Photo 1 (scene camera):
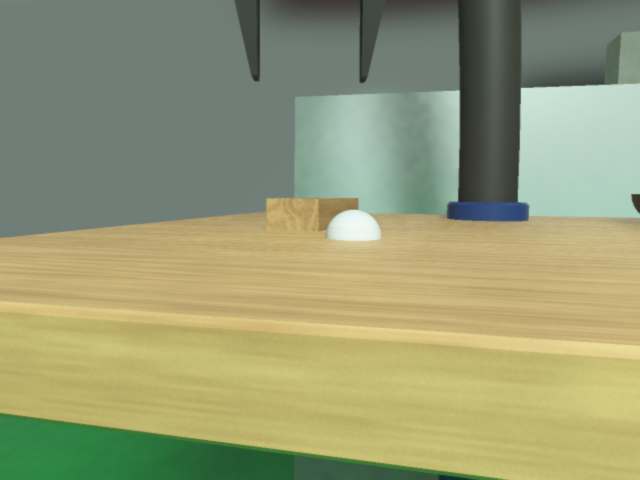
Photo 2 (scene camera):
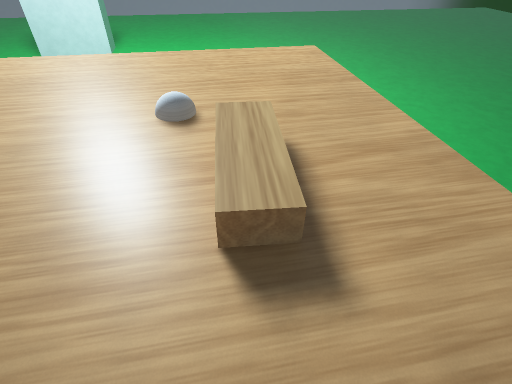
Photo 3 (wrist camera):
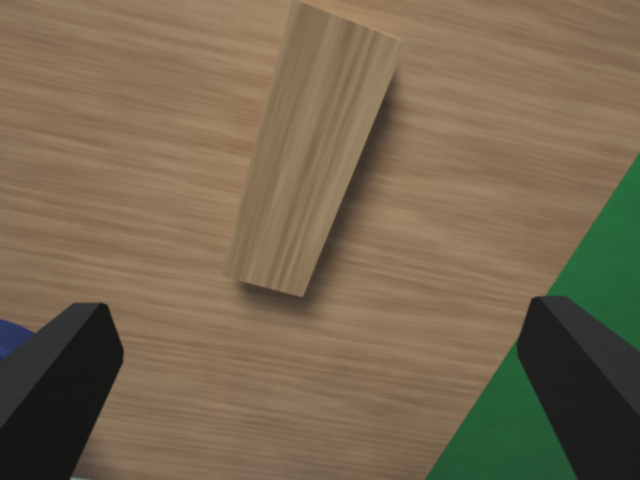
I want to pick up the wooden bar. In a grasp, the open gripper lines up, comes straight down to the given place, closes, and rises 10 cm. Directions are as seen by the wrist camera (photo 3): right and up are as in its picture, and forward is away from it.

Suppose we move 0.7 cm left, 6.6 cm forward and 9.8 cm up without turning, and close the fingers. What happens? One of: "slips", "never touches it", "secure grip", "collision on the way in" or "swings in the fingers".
secure grip

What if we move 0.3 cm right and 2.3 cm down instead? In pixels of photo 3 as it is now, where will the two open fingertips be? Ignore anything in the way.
[128, 440] and [535, 434]

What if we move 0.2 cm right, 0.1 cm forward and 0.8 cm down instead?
[129, 367] and [533, 361]

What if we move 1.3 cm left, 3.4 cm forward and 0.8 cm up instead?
[128, 276] and [419, 272]

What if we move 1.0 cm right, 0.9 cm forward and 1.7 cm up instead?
[180, 243] and [547, 238]

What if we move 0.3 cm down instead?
[116, 343] and [523, 337]

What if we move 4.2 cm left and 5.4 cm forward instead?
[69, 293] and [318, 290]

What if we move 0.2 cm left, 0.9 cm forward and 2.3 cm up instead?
[129, 219] and [495, 214]

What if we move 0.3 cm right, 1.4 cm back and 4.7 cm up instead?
[94, 74] and [581, 68]
